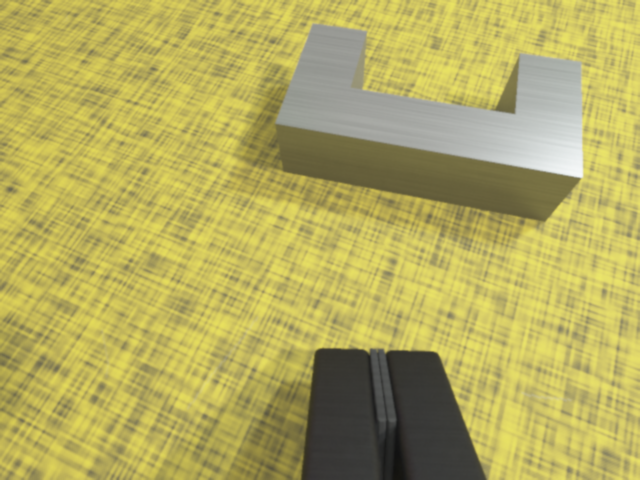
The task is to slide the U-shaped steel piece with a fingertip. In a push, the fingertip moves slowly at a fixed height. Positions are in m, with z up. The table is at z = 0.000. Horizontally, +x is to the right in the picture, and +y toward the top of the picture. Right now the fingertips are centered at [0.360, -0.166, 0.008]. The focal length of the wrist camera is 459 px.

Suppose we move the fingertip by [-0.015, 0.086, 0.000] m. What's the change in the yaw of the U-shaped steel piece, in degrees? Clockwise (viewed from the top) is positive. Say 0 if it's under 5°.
27
